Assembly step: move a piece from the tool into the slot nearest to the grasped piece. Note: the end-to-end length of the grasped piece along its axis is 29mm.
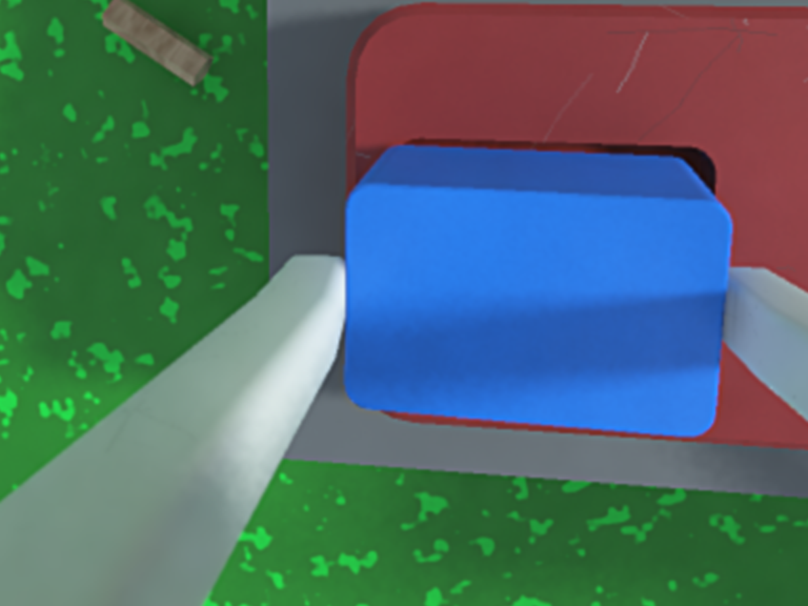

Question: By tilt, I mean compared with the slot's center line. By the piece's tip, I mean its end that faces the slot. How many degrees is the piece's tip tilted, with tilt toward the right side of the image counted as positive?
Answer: 2°
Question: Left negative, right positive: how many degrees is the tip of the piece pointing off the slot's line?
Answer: 2°
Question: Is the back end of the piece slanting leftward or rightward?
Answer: It slants leftward.
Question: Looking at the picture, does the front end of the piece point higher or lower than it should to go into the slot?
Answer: higher
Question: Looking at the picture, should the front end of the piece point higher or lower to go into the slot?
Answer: lower
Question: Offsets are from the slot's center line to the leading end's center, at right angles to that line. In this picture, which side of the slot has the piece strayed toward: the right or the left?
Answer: It has strayed toward the left.
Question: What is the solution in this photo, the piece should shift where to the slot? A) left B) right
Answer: B
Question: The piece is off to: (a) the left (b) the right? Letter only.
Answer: a
